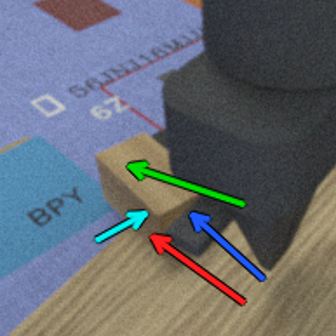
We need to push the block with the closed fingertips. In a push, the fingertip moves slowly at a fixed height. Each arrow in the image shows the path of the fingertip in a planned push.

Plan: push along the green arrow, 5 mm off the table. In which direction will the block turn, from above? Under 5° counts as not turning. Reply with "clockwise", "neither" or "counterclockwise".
counterclockwise
